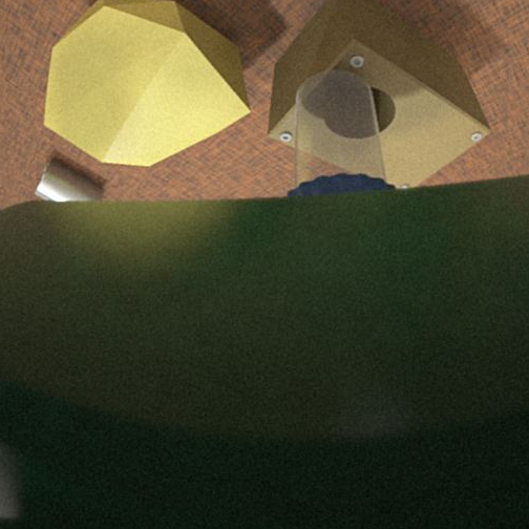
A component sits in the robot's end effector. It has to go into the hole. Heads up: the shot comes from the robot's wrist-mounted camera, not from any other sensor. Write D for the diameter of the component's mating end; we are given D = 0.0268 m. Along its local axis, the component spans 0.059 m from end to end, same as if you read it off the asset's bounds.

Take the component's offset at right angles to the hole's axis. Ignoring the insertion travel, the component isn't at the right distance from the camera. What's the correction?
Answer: Move it farther from the camera.

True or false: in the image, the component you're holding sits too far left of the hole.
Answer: True

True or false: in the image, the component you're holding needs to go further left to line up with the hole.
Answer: False

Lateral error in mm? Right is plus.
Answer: -8.6 mm
